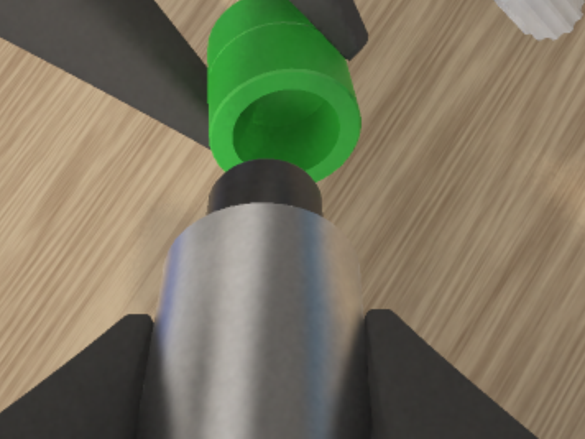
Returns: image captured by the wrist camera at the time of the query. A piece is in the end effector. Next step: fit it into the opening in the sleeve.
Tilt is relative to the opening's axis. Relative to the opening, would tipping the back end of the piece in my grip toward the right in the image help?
Yes
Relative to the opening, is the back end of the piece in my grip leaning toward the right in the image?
No
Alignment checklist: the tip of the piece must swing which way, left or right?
left
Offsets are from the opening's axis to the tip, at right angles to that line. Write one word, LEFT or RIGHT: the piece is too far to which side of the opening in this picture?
LEFT
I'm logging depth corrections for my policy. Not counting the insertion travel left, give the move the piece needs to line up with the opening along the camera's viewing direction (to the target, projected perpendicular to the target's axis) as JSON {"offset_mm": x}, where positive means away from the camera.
{"offset_mm": 6.3}
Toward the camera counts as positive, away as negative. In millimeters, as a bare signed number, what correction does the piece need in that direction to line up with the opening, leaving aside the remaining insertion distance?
-6.3
